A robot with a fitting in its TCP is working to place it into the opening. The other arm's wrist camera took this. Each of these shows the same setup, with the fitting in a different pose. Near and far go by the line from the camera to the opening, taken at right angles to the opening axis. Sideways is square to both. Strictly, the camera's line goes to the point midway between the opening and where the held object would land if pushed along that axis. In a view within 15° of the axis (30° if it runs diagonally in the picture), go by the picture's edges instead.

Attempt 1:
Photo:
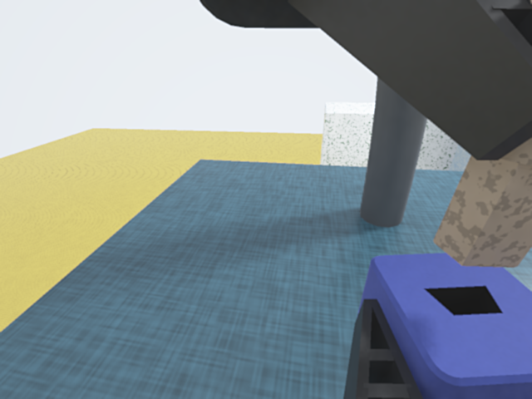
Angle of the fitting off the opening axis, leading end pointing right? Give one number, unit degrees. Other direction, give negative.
-2

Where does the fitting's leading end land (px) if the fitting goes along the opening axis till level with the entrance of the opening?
x=456, y=296

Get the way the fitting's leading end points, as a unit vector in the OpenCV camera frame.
[0.00, 0.85, 0.52]

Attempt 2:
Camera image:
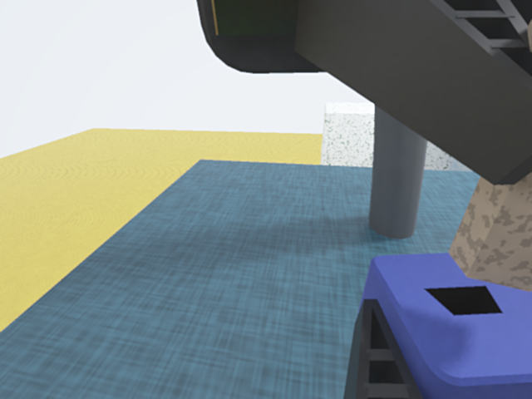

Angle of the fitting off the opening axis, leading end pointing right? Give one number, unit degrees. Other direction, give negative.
0

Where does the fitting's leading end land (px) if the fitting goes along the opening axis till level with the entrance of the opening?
x=475, y=302

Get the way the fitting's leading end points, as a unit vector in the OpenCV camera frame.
[0.01, 0.87, 0.49]

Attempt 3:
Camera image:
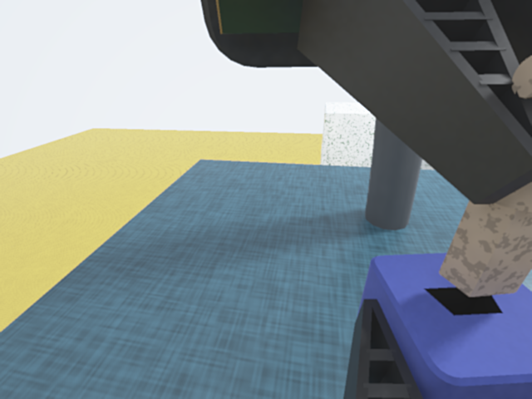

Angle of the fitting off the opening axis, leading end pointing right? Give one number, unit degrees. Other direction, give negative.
0

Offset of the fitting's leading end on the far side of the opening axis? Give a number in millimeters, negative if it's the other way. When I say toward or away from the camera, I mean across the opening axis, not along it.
+2.8

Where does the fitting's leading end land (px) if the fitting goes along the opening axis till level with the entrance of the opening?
x=473, y=294

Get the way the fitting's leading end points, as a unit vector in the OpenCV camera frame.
[0.01, 0.87, 0.49]
